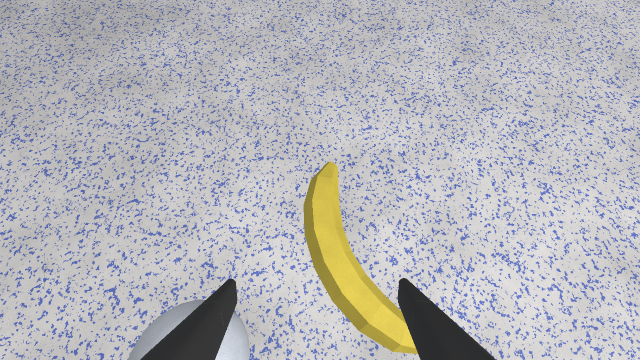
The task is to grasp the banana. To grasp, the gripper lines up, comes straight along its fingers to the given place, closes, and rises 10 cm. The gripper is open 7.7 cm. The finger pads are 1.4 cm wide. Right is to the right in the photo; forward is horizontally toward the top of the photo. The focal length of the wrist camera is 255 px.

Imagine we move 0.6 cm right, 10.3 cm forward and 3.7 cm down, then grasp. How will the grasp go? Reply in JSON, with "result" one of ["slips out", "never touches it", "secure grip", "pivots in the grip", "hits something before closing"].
{"result": "never touches it"}
